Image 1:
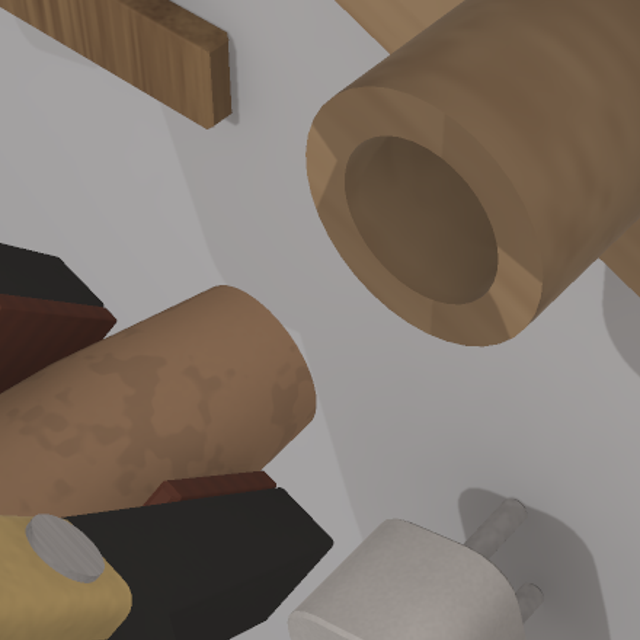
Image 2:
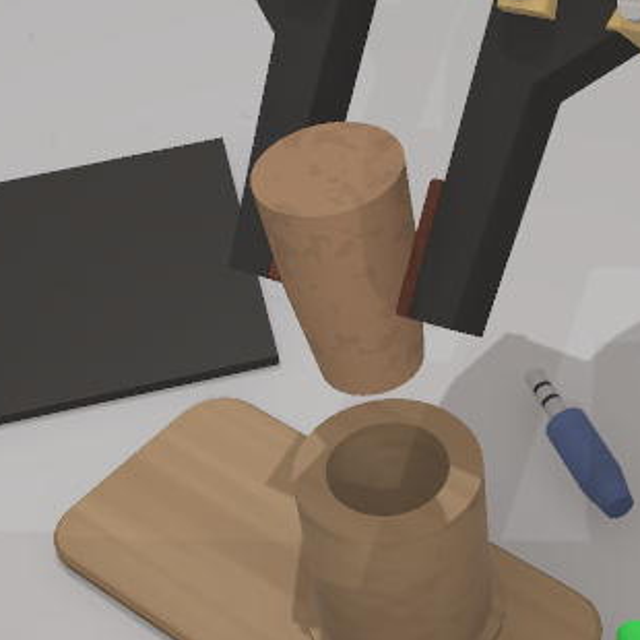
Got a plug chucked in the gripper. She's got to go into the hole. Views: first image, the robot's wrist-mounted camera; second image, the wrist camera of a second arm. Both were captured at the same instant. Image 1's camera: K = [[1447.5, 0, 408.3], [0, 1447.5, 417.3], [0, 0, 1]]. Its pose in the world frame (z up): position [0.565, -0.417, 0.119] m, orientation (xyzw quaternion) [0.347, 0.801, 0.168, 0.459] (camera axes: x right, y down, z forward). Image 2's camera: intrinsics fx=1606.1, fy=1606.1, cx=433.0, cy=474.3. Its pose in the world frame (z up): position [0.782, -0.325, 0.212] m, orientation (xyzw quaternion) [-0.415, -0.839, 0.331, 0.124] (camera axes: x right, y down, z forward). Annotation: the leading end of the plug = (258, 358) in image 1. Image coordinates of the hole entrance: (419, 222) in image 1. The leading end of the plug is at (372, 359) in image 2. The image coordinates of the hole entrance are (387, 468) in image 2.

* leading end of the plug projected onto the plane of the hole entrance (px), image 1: (418, 222)
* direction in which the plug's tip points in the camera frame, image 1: [0.68, -0.53, 0.50]
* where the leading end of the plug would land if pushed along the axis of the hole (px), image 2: (387, 468)
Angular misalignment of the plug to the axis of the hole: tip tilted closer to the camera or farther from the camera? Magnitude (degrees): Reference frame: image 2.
3° closer
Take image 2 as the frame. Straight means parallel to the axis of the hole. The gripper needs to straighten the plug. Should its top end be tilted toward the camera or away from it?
toward
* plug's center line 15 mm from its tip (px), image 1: (120, 453)
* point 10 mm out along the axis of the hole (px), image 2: (381, 421)
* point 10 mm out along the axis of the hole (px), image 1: (350, 280)
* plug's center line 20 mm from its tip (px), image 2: (344, 242)
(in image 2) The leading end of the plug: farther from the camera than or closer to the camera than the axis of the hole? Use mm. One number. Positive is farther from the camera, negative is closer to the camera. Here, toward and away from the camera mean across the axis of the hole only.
0
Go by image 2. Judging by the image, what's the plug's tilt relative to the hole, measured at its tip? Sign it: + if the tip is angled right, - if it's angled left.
4°
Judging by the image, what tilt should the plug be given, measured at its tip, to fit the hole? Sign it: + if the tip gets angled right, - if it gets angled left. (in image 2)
-4°
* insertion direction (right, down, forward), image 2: [0.07, 0.66, 0.75]
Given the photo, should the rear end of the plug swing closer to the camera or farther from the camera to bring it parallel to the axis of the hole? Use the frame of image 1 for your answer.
closer
